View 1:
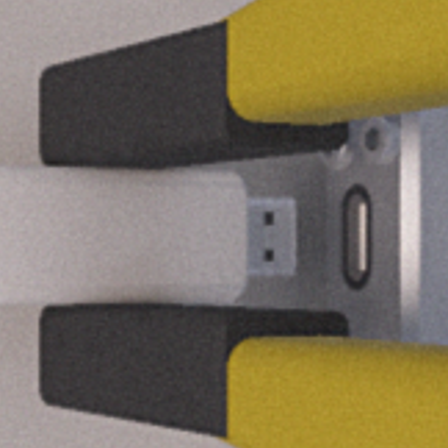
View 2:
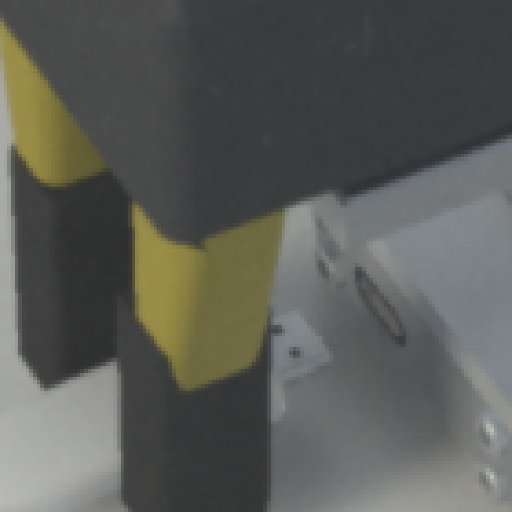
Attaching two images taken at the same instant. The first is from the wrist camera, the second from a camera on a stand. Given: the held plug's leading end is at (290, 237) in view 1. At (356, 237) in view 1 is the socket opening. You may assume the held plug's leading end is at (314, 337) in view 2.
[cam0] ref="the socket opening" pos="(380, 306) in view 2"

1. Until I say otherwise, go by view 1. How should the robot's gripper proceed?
It's lined up and straight, so push it straight in.
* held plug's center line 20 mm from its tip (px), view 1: (113, 236)
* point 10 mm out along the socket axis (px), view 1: (273, 236)
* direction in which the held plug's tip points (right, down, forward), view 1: [0.93, 0.00, 0.36]
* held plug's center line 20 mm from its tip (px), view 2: (145, 412)
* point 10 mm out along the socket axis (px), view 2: (296, 343)
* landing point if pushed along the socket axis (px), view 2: (380, 307)
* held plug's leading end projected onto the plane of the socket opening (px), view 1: (355, 237)
